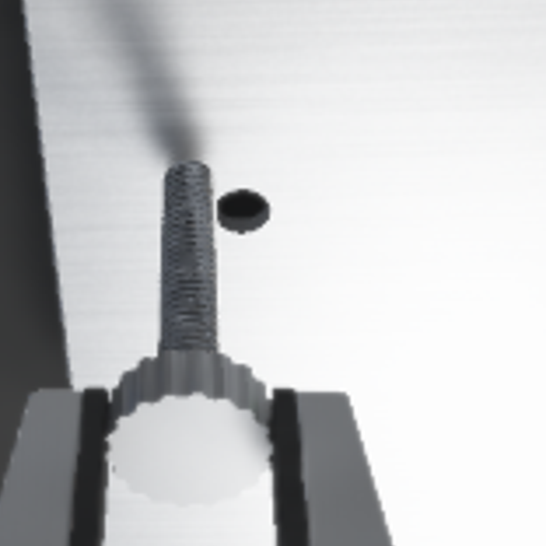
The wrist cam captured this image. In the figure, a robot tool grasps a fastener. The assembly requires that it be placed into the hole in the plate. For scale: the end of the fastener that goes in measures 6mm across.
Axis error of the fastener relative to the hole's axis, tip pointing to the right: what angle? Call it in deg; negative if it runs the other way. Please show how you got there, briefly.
Tip at (189, 179)
30 mm back along its center line: (189, 381)
If it were straight, that would be at (189, 381)
The difference has a component of 0.0 px to the left
At about 11.06 px/mm, that's 0.0 / 11.06 = 0.0 mm
Its tail end leans asin(0.0 / 30) = 0° that way
So: 0
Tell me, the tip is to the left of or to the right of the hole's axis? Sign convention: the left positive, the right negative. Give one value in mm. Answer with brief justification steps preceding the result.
Tip at (189, 179), hole at (242, 211)
Gap along the axis ≈ 2.1 mm
Pushed straight in, it lands at (189, 168)
Its miss has a component of 51.4 px to the left
Scale that way ≈ 8.9 px/mm
Offset = 51.4 / 8.9 = 5.8 mm
So: 5.8
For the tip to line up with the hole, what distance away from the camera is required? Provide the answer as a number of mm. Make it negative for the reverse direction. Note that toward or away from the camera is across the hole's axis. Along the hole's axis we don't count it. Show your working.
Tip at (189, 179), hole at (242, 211)
Gap along the axis ≈ 2.1 mm
Pushed straight in, it lands at (189, 168)
Its miss has a component of 44.7 px nearer to the camera
Scale that way ≈ 7.03 px/mm
Offset = 44.7 / 7.03 = 6.4 mm
So: 6.4
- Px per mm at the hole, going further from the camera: 6.9
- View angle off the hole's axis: 39°
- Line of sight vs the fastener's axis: 37°
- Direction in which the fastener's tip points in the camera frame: [0.00, -0.58, 0.82]
